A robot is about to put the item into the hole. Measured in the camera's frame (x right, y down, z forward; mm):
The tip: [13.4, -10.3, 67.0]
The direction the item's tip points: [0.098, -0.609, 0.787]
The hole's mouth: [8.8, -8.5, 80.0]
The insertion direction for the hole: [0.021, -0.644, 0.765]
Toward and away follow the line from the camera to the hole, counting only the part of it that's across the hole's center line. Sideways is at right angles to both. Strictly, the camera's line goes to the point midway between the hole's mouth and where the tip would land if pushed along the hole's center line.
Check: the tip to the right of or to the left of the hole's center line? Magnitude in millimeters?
right, 7.0 mm
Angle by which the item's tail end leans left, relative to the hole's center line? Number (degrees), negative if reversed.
3.7
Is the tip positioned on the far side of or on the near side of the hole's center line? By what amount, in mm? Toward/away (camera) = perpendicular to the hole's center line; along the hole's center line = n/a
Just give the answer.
near side, 8.3 mm
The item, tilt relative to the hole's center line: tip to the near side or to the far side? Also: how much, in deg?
far side, 3.3 degrees
